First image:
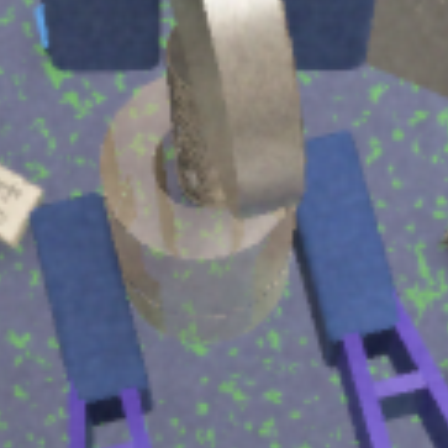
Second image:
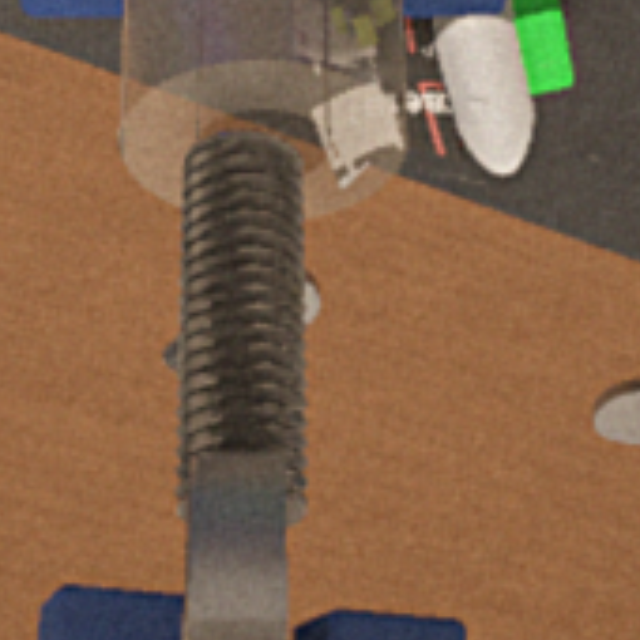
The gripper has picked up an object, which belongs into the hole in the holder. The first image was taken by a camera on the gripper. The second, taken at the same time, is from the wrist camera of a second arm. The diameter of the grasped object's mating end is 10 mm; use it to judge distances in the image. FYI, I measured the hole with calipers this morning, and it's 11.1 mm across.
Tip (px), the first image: (218, 171)
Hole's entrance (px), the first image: (199, 163)
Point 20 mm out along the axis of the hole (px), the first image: (195, 88)
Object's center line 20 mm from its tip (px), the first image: (216, 95)
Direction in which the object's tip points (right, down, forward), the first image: [0.05, 0.14, 0.99]
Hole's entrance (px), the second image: (263, 148)
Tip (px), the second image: (242, 161)
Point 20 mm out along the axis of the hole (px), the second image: (263, 368)
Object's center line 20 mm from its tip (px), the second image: (242, 389)
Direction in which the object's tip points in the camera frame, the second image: [0.00, -0.93, 0.36]
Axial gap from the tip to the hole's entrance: 3.0 mm
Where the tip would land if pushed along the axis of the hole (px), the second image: (242, 129)
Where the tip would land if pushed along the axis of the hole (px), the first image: (218, 181)
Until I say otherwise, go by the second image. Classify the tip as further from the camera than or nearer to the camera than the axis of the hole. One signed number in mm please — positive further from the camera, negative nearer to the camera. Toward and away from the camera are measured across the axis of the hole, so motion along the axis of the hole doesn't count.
-2.7
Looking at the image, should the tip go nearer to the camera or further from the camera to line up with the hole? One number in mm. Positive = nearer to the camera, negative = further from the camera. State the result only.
-2.7
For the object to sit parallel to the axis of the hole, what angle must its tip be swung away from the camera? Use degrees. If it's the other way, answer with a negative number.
0
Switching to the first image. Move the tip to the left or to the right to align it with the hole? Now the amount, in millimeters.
2.2 mm left
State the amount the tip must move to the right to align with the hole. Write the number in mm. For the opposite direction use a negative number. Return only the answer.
-2.2
